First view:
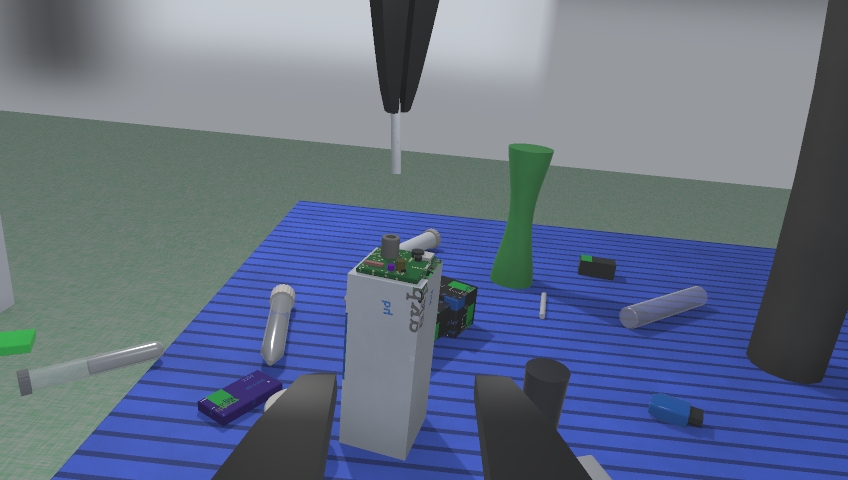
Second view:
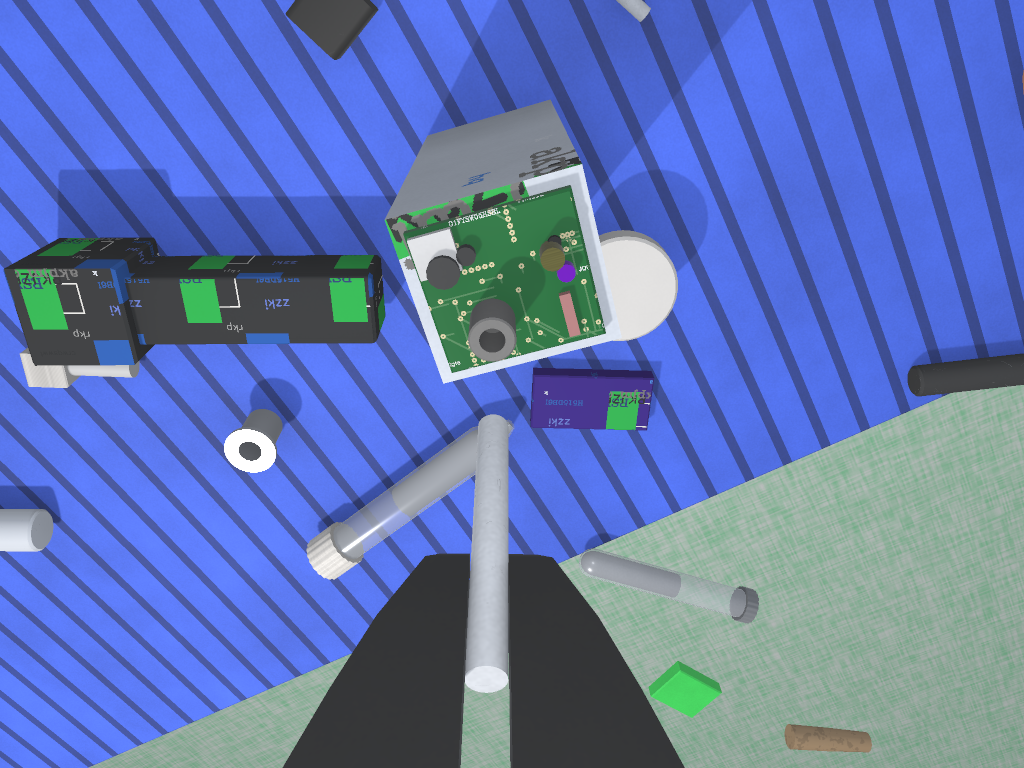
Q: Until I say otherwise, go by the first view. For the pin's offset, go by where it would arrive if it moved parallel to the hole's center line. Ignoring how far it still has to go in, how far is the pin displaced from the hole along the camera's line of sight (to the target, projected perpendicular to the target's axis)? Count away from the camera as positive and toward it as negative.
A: -0.7 mm

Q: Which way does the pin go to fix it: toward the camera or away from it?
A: Away from the camera, 0.7 mm.

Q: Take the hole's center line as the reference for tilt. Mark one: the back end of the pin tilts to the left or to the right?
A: left

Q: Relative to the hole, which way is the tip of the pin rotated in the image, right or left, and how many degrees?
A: Right, 5 degrees

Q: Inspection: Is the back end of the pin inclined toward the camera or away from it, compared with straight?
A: The back end is inclined 4° away from the camera.
